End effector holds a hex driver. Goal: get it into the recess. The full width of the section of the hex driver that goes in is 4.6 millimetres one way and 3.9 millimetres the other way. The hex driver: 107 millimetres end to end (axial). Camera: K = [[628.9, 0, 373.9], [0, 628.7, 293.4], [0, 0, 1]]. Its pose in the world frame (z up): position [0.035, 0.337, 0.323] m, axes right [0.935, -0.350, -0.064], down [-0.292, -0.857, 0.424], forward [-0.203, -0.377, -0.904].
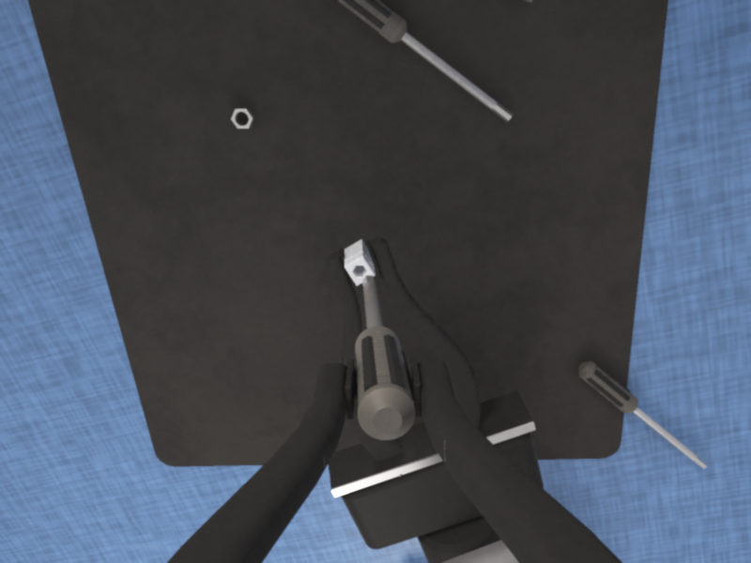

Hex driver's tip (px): [368, 280]

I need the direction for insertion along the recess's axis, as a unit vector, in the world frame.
[-0.12, -0.03, -0.99]

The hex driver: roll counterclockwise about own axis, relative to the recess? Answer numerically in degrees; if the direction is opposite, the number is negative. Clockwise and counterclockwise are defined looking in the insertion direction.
-5

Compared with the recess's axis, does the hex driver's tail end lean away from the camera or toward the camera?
Toward

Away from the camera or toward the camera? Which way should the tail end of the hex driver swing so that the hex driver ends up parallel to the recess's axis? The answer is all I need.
Away
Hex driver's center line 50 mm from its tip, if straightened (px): [374, 340]

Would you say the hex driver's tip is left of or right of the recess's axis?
Right

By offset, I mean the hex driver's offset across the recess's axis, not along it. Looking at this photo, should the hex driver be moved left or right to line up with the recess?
It should be moved left.
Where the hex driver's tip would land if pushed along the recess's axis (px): [368, 270]
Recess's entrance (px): [359, 271]
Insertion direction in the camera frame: [-0.04, -0.36, 0.93]

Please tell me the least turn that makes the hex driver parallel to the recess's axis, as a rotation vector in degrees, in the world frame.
[5, -2, -1]

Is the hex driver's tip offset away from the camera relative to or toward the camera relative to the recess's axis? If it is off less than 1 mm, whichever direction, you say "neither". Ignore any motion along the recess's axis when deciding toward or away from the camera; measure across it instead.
neither
